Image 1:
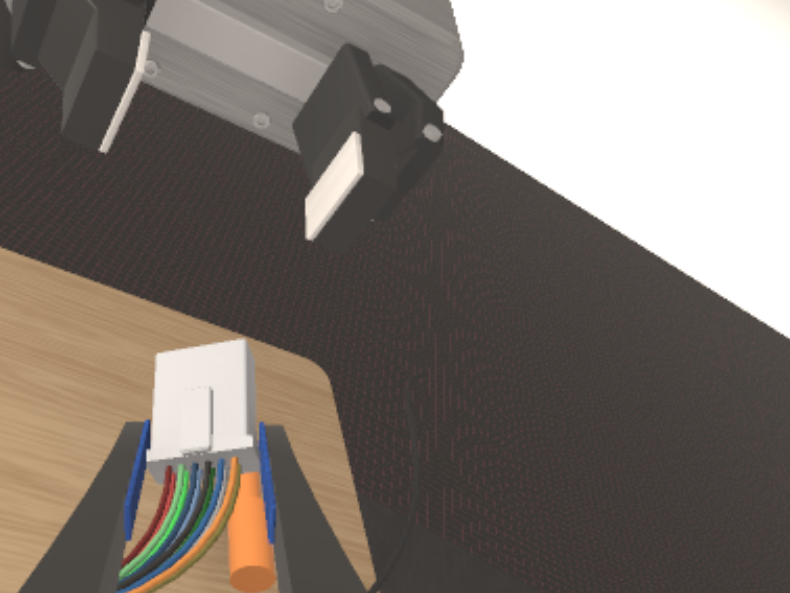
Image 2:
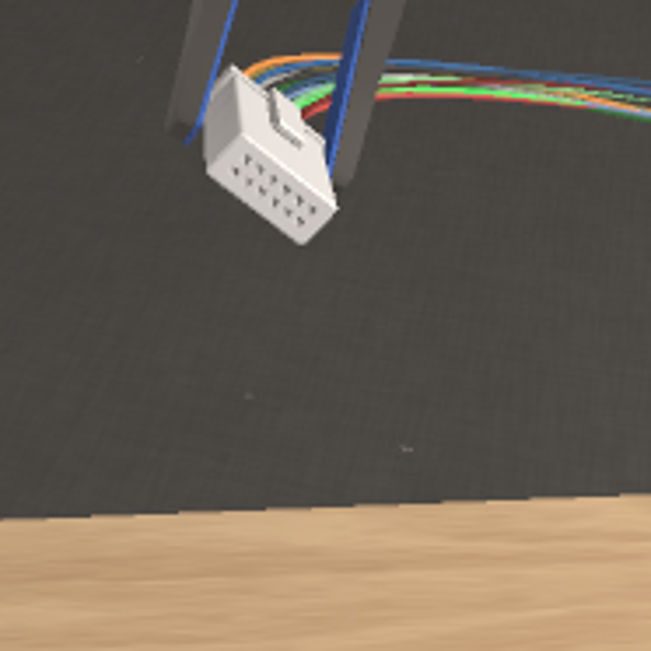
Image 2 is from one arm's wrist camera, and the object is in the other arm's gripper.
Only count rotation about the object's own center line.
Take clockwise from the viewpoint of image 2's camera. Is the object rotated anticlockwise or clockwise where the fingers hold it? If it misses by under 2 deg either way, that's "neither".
Clockwise
